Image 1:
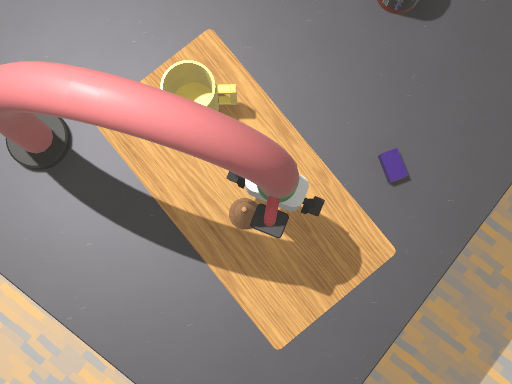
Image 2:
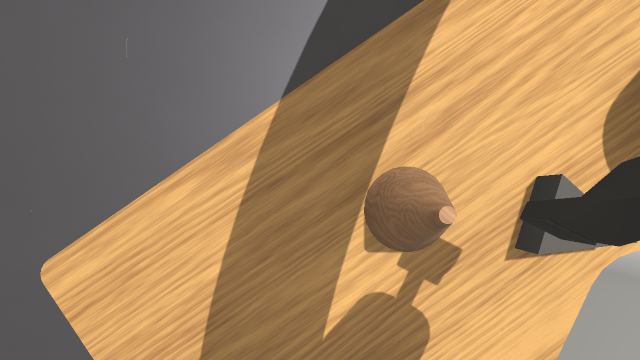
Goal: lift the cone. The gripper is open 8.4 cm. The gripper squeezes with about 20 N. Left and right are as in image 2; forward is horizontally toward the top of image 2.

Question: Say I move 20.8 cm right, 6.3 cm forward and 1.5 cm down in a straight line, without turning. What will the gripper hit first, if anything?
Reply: The mug
